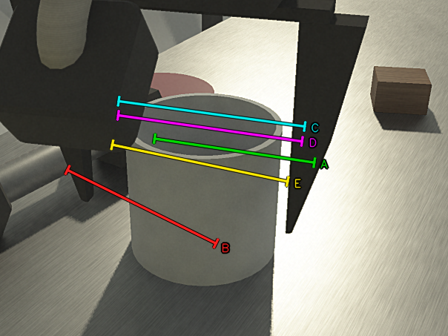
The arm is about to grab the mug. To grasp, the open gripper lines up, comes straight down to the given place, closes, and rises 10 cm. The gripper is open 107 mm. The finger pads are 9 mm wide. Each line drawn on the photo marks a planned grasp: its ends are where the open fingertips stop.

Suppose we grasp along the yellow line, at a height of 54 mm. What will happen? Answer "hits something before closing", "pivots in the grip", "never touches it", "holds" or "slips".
holds
